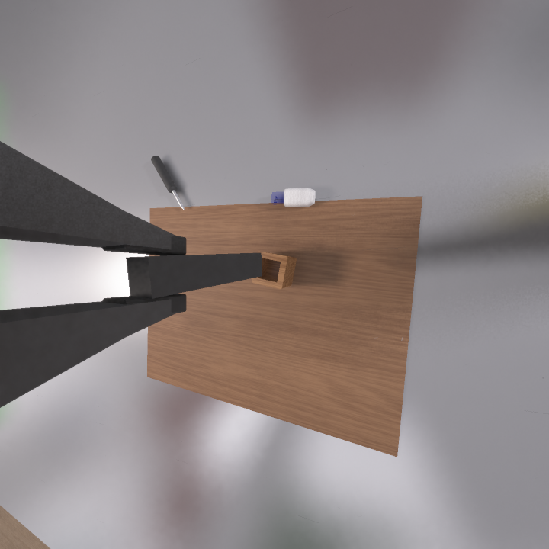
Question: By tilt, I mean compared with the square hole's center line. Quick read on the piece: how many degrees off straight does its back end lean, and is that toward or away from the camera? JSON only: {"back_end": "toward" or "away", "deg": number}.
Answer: {"back_end": "away", "deg": 10.4}
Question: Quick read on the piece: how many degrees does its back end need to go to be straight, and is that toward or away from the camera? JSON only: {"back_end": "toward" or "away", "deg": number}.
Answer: {"back_end": "toward", "deg": 10.4}
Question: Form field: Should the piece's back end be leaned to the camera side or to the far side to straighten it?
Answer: The back end should be leaned 10.4° to the camera side.
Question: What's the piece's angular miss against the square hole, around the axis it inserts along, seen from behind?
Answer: 11.5 degrees counterclockwise
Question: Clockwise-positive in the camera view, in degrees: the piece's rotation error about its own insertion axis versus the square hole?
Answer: -11.5°
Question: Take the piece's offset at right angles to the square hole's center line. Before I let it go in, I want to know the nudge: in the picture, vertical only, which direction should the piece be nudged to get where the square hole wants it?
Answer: Down
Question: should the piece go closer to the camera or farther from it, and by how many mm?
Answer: farther from the camera, 2 mm
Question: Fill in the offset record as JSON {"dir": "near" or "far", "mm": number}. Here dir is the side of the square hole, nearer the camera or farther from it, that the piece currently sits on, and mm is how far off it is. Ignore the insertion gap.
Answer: {"dir": "near", "mm": 2}
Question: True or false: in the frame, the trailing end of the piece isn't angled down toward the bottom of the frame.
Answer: False
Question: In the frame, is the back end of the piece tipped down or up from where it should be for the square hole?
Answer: down
